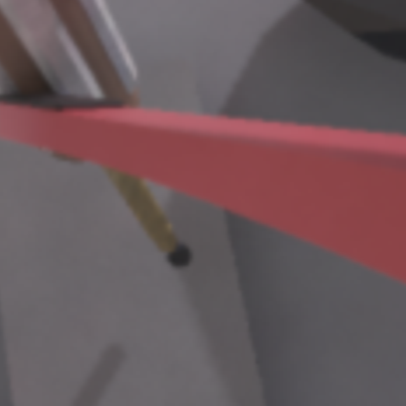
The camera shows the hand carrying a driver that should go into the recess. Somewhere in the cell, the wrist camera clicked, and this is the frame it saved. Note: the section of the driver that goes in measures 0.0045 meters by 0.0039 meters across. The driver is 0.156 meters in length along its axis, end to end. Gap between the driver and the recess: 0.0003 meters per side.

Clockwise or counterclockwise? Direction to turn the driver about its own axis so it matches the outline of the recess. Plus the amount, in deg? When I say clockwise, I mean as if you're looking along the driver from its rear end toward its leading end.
Unclear from this view: probably between 18 degrees clockwise and 18 degrees counterclockwise. I'd look again from closer, or from another side.
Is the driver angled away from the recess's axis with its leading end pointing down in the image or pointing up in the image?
Up
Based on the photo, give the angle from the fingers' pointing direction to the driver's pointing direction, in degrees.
44 degrees
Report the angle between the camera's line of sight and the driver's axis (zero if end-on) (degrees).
14 degrees
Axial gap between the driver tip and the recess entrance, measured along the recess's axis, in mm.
Hard to tell from nearly end-on: probably 5 to 34 mm. A look from the side would help.
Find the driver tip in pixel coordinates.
[166, 241]
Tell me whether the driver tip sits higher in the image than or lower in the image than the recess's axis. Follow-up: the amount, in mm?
Lower, 0.2 mm
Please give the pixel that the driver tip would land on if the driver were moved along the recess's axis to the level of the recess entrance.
[172, 256]
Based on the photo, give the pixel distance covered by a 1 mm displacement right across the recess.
5.2
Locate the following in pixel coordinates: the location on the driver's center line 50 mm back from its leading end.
[122, 171]
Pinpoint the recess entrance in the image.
[179, 255]
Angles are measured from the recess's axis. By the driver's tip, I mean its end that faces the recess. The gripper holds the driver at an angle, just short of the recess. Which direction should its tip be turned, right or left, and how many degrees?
Left, 2 degrees
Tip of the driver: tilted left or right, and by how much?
Right by 2°
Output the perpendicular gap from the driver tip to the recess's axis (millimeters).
1.3 mm
